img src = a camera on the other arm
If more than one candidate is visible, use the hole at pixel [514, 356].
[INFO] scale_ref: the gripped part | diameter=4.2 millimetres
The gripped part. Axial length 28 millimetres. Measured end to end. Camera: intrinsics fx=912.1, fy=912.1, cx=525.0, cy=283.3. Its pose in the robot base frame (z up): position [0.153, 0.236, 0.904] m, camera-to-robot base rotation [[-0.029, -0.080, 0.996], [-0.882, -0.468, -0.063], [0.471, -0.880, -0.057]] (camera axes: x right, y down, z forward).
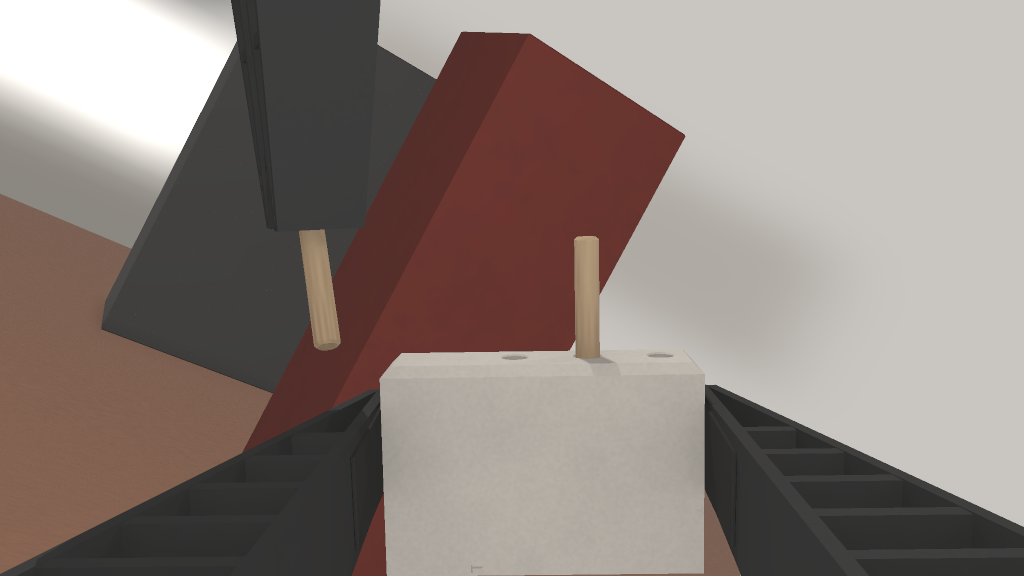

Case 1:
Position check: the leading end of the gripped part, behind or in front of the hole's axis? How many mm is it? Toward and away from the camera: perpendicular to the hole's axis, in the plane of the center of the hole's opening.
8.4 mm in front
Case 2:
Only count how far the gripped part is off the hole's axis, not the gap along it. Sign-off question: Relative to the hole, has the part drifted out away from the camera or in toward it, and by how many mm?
In toward the camera, 8.4 mm
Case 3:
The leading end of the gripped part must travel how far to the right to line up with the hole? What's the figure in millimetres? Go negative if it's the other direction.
30.7
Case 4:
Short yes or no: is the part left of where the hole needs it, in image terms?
Yes
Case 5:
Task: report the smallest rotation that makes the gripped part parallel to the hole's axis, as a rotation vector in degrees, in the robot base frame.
[11, -25, 14]
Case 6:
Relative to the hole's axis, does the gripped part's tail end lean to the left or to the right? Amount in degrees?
7.9° left
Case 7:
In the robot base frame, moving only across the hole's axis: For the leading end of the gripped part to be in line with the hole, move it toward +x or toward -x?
+x
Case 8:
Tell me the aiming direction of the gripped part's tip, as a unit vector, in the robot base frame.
[-0.44, -0.58, -0.68]
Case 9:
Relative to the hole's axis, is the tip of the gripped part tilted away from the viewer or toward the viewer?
toward
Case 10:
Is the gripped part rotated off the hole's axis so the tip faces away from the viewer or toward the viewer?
toward
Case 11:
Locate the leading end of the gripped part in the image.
(327, 346)
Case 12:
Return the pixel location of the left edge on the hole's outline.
(502, 357)
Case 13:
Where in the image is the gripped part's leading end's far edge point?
(329, 349)
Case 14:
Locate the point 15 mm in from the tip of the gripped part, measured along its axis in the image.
(316, 262)
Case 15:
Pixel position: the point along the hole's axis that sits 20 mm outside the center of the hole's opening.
(512, 241)
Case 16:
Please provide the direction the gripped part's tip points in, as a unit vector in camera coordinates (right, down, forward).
[0.21, 0.91, -0.37]
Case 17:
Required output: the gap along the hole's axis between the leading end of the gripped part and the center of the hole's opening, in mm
4.5
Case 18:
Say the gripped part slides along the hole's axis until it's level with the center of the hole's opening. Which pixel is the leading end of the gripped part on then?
(329, 374)
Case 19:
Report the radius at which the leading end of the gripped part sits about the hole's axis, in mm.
31.8
